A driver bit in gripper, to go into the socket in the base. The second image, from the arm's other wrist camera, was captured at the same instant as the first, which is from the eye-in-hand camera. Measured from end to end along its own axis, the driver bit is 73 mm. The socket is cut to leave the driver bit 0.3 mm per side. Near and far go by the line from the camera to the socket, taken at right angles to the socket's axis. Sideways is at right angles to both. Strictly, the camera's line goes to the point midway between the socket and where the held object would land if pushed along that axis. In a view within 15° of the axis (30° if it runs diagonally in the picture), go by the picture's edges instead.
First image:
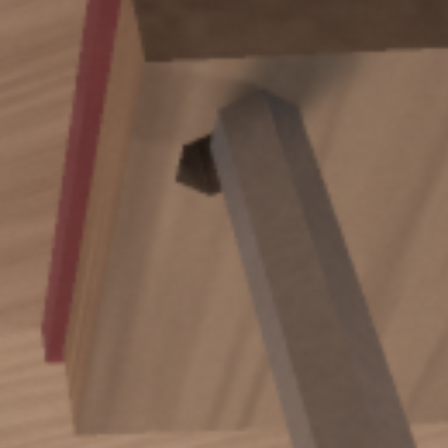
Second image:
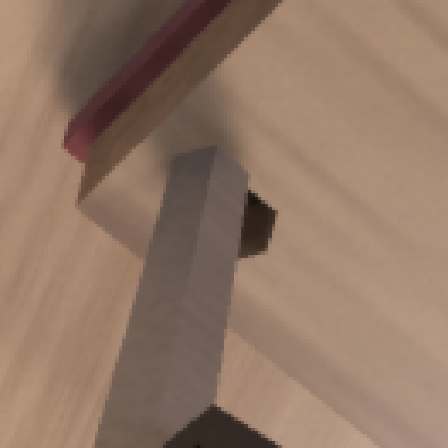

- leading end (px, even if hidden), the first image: (252, 123)
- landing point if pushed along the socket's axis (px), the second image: (207, 179)

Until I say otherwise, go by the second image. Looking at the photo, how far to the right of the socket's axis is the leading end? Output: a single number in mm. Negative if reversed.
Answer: -2.5
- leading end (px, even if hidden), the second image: (207, 181)
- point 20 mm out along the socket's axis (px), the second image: (231, 342)

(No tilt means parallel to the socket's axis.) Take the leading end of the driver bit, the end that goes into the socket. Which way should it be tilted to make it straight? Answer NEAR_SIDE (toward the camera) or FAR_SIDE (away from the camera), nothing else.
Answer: NEAR_SIDE

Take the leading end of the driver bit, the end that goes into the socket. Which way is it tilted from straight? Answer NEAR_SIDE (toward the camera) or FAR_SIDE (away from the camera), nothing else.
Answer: FAR_SIDE
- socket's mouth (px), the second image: (232, 224)
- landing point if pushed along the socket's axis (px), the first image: (251, 120)
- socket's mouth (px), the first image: (219, 161)

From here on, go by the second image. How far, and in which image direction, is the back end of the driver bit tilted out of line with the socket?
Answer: 4° to the left

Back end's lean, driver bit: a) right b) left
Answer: b
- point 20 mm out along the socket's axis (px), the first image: (257, 314)
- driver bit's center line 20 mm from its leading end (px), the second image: (185, 285)
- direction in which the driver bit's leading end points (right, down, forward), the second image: [0.10, -0.40, 0.91]

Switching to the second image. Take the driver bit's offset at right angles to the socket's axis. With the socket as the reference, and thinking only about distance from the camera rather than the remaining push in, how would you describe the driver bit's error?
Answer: Closer to the camera than the target

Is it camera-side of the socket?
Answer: Yes.
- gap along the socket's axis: 0.5 mm
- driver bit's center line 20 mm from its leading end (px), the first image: (296, 264)
